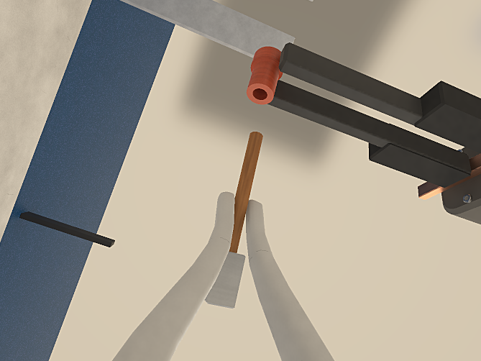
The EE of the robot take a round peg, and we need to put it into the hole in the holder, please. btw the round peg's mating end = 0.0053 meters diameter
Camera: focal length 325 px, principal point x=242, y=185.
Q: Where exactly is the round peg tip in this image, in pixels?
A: x=256, y=133
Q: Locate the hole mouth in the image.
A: x=259, y=94
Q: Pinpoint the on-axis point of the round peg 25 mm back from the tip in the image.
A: x=242, y=194
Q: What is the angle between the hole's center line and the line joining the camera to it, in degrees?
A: 44.9°
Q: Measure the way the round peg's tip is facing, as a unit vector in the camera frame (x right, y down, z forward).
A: [0.22, -0.95, 0.22]
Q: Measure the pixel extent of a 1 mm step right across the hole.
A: 2.3
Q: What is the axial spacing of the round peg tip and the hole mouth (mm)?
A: 24 mm
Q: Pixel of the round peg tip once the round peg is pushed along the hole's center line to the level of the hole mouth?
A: x=268, y=91
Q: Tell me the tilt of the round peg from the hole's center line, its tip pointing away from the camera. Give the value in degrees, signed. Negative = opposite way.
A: -16.5
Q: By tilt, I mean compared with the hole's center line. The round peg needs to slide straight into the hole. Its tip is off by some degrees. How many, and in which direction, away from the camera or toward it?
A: 16.5 degrees, toward the camera.
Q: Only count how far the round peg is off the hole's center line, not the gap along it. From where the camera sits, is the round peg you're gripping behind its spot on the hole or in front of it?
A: In front
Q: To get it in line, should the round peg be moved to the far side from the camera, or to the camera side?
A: To the far side from the camera, 3 mm.
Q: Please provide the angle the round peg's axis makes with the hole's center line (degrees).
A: 16.6°
